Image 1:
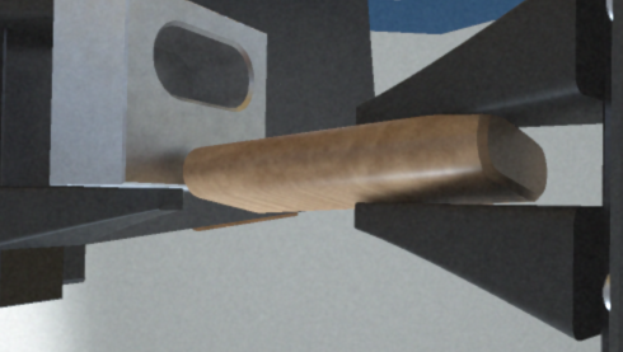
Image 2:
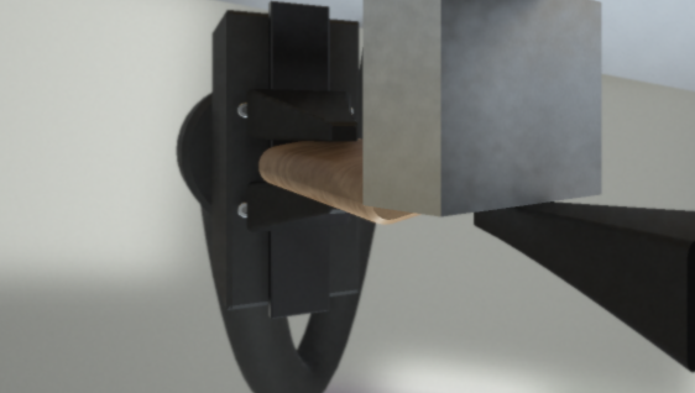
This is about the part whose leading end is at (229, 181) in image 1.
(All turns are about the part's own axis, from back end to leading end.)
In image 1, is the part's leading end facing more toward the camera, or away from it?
away
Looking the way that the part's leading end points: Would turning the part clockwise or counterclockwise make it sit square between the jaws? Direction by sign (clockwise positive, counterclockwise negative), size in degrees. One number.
-11
